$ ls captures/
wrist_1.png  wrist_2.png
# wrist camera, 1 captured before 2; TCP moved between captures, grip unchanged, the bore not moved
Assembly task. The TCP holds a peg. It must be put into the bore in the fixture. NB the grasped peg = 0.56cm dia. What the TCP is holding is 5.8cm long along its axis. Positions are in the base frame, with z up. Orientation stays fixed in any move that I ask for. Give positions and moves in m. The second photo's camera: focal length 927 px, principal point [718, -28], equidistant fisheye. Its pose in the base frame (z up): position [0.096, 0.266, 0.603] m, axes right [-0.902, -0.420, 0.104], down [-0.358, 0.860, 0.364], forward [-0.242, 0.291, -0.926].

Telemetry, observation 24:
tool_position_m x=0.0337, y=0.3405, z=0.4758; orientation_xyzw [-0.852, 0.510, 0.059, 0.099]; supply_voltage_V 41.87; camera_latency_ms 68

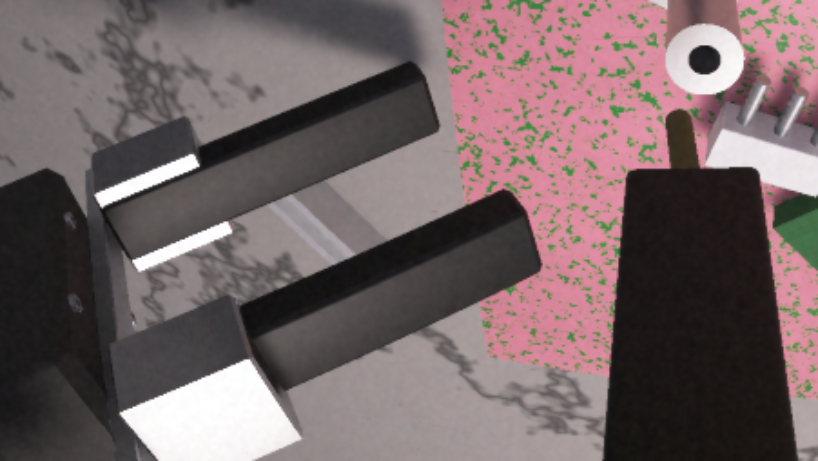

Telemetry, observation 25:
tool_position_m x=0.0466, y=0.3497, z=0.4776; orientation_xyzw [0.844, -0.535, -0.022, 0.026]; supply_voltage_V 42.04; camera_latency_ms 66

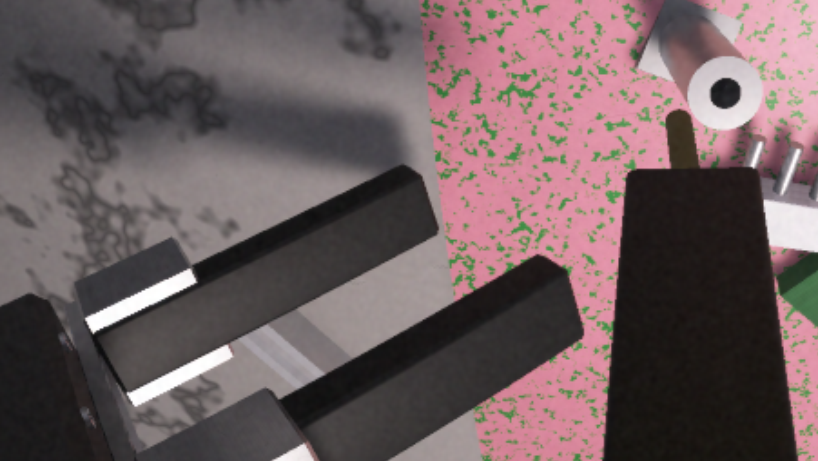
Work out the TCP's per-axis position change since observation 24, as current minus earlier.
x=0.0129, y=0.0092, z=0.0018

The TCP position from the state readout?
x=0.0466, y=0.3497, z=0.4776
